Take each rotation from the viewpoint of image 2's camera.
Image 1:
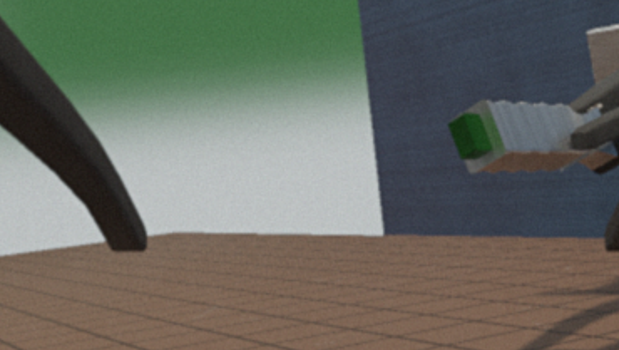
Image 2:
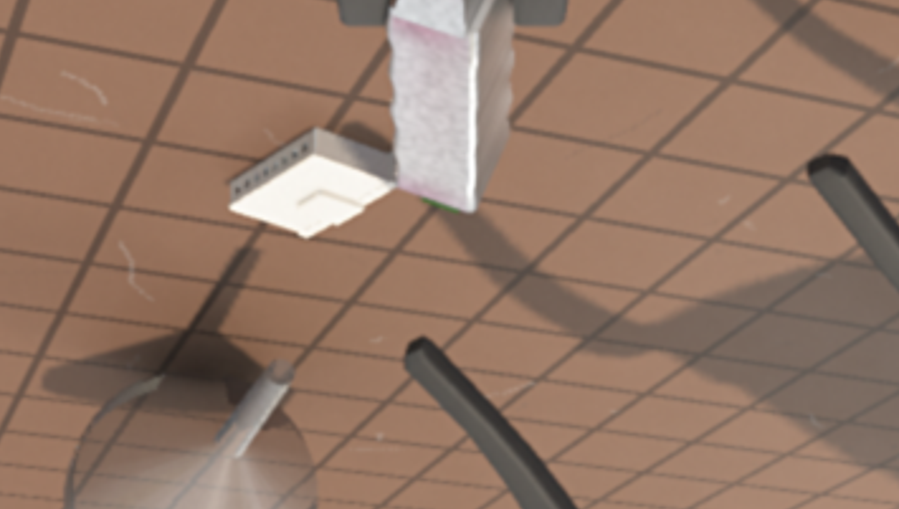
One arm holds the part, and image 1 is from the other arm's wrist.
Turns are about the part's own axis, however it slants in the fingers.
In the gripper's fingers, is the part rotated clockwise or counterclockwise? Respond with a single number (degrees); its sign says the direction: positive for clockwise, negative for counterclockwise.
22
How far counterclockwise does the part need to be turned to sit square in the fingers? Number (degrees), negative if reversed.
22
